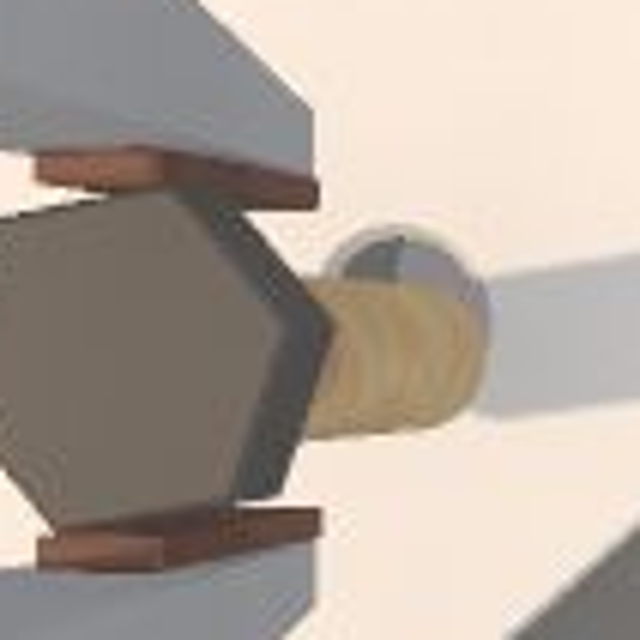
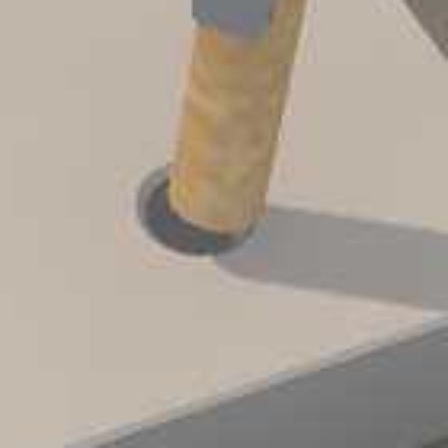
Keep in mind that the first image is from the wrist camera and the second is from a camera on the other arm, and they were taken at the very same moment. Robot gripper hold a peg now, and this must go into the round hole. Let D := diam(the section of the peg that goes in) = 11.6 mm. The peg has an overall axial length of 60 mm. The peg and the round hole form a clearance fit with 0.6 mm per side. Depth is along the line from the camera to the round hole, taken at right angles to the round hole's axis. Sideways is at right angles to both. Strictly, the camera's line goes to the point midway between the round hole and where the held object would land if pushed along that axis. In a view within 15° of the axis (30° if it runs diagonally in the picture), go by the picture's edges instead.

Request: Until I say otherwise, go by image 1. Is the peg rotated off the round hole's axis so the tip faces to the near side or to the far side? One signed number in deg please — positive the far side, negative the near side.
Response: 6.6

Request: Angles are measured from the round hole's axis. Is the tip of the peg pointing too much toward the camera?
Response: No

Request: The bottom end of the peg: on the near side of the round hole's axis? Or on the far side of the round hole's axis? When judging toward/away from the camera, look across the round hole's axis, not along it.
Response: near side
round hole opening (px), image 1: [401, 317]
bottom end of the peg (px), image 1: [414, 358]
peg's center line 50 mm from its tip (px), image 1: [181, 359]
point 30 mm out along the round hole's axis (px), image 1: [271, 391]
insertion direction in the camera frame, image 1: [0.17, -0.21, 0.96]
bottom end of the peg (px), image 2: [215, 199]
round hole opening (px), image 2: [197, 206]
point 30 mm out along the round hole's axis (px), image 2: [216, 33]
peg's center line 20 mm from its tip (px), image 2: [241, 63]
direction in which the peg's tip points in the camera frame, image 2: [-0.13, 0.87, 0.47]
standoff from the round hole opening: 5.2 mm
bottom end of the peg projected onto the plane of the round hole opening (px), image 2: [212, 227]
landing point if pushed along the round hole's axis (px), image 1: [433, 345]

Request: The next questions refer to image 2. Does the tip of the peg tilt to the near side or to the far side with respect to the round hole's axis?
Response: near side
